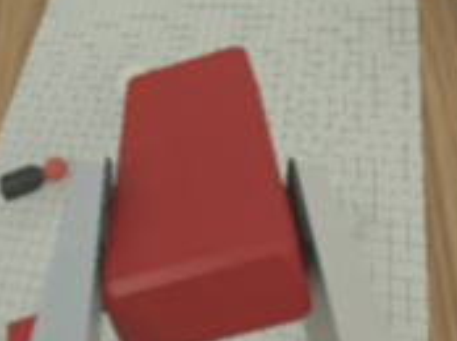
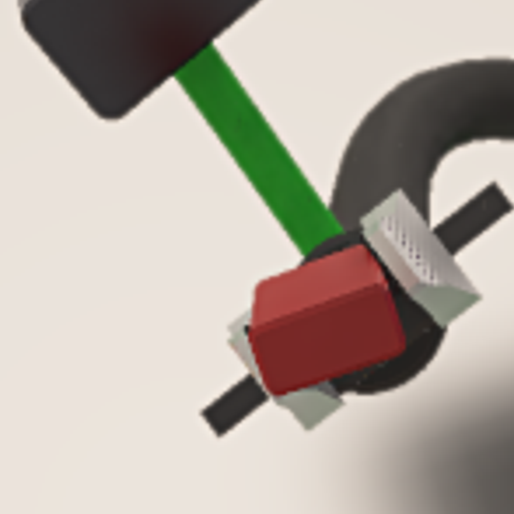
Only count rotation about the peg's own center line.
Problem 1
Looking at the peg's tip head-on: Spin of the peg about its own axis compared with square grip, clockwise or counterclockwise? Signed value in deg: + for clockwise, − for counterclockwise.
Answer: +19
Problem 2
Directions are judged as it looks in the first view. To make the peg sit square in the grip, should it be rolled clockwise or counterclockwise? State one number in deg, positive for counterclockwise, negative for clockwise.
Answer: -19
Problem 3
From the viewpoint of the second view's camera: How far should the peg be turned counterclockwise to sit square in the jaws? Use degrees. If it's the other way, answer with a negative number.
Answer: +19
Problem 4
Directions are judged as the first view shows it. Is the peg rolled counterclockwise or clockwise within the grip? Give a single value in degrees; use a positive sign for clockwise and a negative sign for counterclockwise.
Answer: -19
